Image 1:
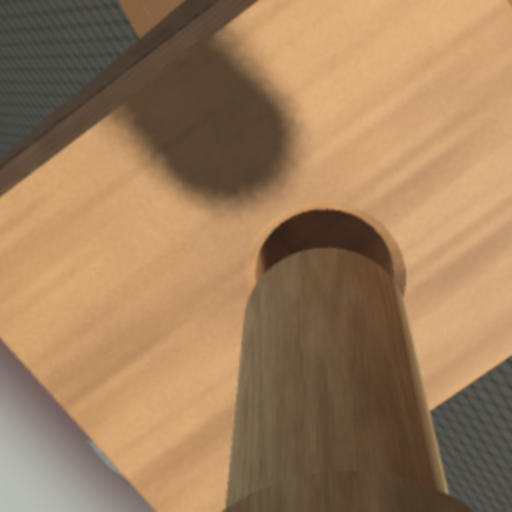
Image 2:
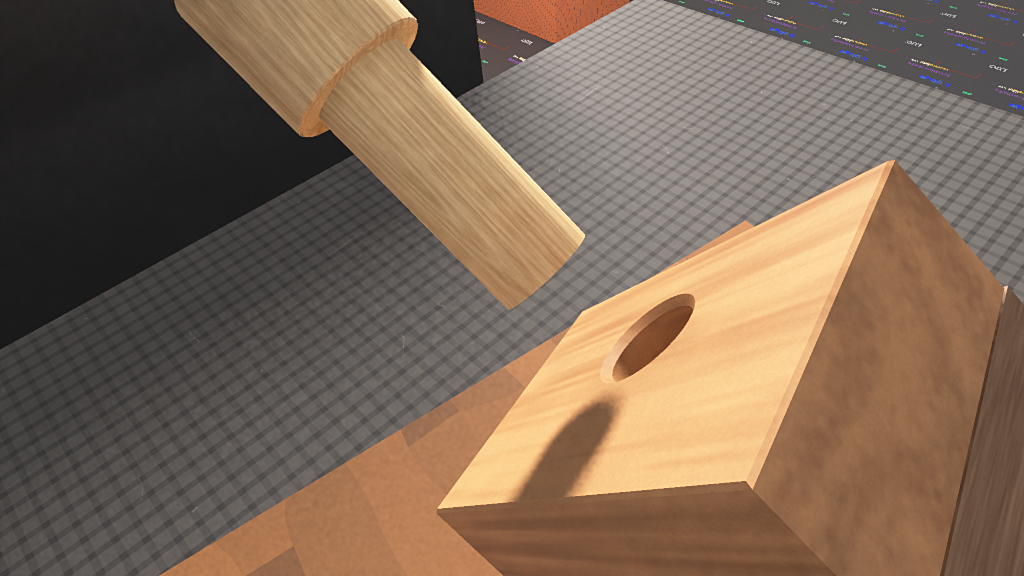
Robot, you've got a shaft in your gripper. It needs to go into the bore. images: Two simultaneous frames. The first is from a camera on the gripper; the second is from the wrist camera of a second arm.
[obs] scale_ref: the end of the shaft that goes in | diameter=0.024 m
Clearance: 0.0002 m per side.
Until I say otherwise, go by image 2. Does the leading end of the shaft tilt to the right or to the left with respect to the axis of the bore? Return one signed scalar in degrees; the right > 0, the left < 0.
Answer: 0

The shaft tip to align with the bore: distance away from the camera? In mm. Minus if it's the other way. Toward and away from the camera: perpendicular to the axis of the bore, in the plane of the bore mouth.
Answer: +0.1

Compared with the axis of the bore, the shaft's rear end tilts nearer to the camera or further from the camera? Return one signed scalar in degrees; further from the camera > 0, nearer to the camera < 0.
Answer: +1

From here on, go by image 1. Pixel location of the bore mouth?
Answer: (324, 279)

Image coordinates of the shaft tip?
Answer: (325, 324)

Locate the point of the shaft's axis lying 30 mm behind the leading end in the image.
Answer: (333, 452)

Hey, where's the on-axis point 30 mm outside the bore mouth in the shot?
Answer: (327, 373)

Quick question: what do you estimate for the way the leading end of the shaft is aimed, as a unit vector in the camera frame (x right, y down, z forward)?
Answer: [-0.01, -0.19, 0.98]

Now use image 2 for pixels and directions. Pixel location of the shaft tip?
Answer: (545, 271)

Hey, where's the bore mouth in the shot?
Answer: (646, 337)

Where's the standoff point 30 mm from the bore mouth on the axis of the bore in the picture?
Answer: (555, 243)

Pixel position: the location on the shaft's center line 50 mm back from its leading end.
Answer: (385, 106)

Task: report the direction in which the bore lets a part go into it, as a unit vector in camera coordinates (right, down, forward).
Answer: [0.70, 0.71, 0.13]

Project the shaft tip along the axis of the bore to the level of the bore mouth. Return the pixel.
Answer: (627, 355)

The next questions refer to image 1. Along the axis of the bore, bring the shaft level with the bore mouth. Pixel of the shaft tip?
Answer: (323, 246)
